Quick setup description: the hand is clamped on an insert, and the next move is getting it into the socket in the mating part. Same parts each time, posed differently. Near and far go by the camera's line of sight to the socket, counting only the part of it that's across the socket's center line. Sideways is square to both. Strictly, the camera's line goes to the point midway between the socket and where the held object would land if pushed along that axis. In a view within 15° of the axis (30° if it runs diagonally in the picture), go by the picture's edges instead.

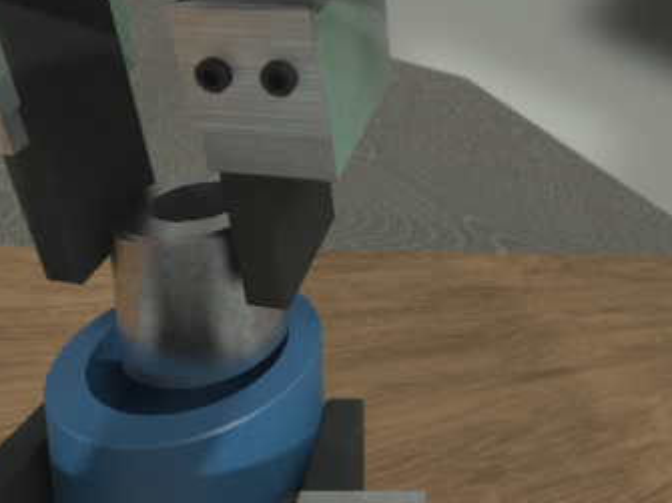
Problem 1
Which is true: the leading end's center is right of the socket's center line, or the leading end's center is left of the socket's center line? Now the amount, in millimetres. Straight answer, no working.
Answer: right, 2.6 mm
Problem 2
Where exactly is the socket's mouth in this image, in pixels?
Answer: (192, 343)
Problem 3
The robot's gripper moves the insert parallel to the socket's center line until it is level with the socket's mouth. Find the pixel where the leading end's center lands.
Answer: (209, 340)

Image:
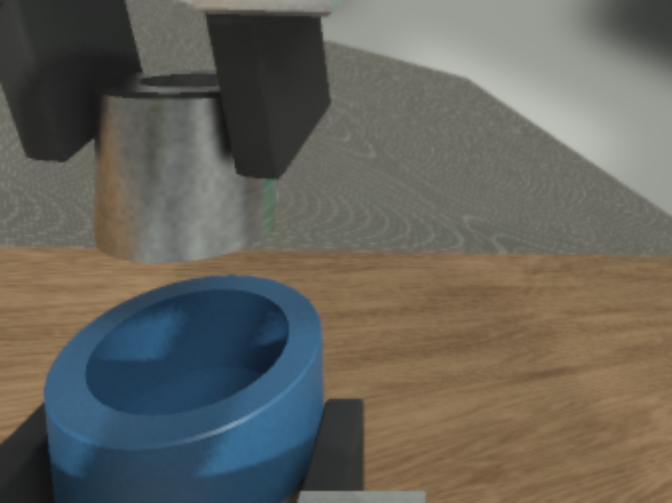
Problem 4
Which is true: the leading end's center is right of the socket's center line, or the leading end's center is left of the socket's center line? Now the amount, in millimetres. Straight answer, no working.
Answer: right, 0.6 mm
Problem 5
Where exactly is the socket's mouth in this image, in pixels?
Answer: (192, 343)
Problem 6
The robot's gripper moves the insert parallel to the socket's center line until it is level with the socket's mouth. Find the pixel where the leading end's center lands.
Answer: (197, 354)

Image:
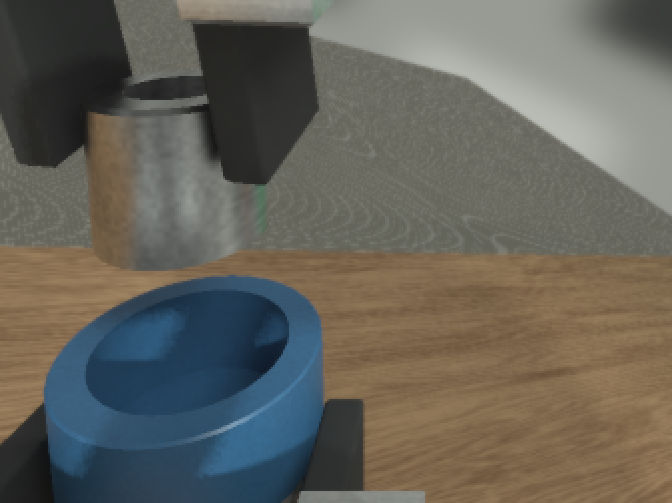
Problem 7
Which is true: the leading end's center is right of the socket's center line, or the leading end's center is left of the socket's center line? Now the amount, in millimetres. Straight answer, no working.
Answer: 0.0 mm
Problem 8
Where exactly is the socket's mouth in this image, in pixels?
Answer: (192, 343)
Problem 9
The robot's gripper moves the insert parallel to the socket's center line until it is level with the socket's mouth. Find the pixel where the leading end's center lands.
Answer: (192, 343)

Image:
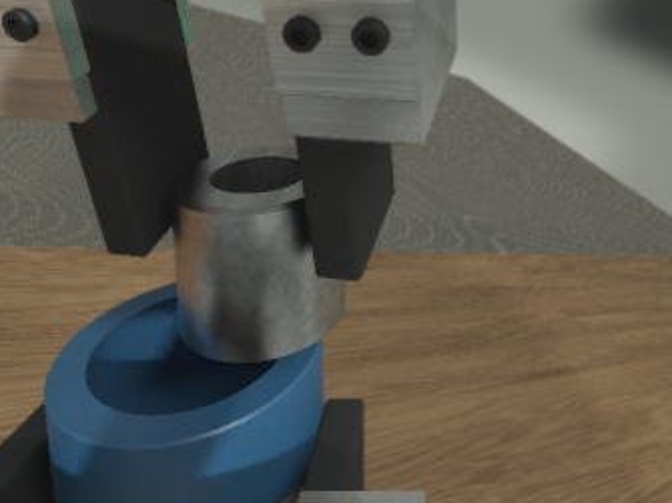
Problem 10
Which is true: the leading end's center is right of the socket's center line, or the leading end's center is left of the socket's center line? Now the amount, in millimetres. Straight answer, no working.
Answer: right, 11.8 mm
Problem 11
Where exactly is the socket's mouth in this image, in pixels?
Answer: (192, 343)
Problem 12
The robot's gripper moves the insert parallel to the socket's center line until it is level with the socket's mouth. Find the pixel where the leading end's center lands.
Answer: (266, 343)

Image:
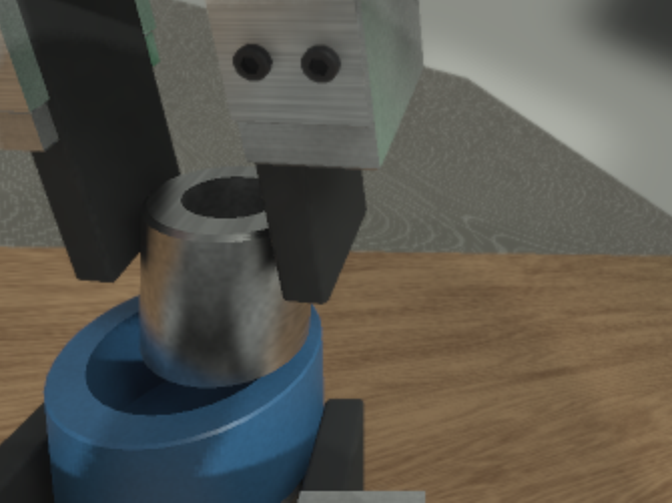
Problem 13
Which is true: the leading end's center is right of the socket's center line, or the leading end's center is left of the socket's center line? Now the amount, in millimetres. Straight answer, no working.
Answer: right, 5.6 mm
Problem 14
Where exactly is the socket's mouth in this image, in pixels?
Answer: (192, 343)
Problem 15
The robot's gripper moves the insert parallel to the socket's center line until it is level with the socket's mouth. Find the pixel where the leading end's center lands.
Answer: (228, 345)

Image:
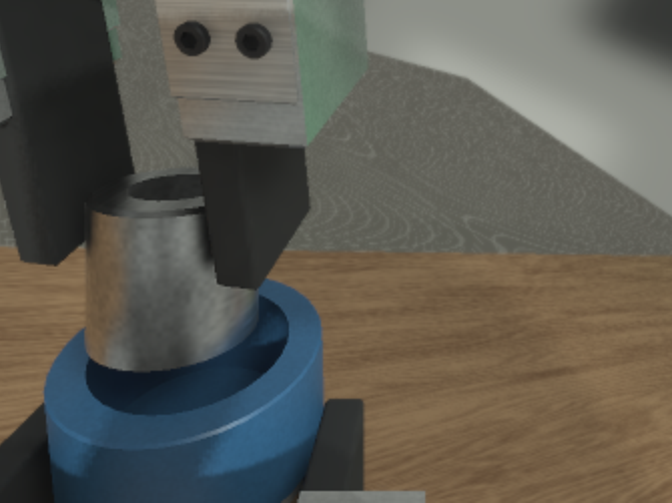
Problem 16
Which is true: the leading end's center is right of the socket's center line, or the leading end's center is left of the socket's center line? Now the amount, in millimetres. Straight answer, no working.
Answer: left, 2.4 mm
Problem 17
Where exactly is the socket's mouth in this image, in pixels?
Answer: (192, 343)
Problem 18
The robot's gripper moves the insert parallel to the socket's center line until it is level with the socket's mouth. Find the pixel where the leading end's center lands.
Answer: (177, 342)

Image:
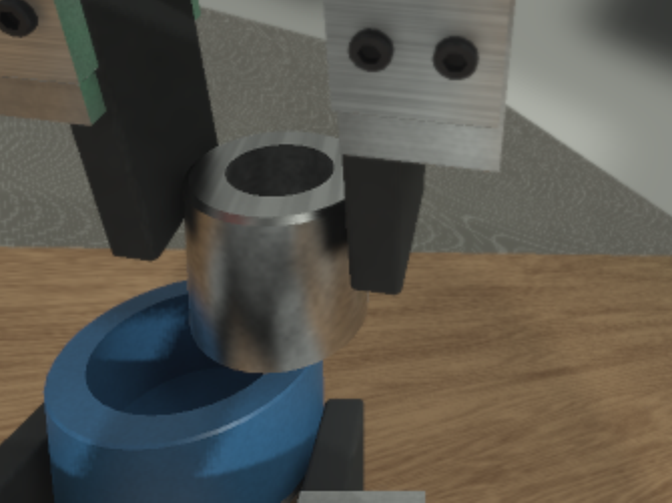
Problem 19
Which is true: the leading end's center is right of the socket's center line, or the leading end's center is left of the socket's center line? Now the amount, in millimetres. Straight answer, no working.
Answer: right, 14.0 mm
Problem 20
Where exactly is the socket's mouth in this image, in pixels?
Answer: (192, 343)
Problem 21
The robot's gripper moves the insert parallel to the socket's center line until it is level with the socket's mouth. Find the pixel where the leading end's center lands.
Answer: (284, 369)

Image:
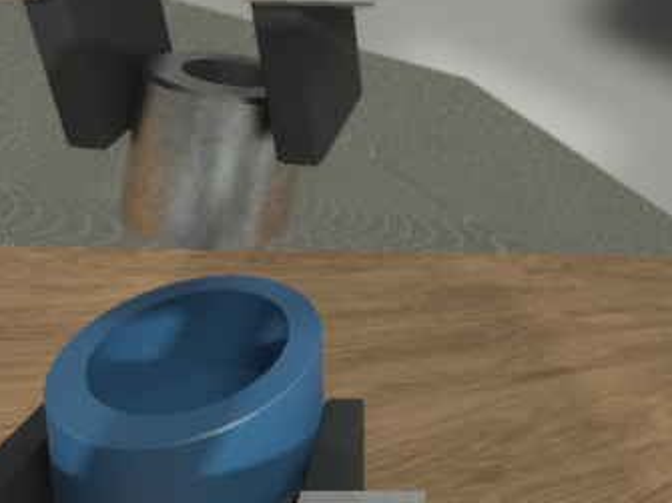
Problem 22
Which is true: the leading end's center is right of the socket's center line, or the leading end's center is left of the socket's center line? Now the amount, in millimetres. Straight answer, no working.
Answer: right, 3.7 mm
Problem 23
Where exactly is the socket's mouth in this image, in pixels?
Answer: (192, 343)
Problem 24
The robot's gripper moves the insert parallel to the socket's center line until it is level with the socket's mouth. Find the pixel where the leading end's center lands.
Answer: (215, 336)
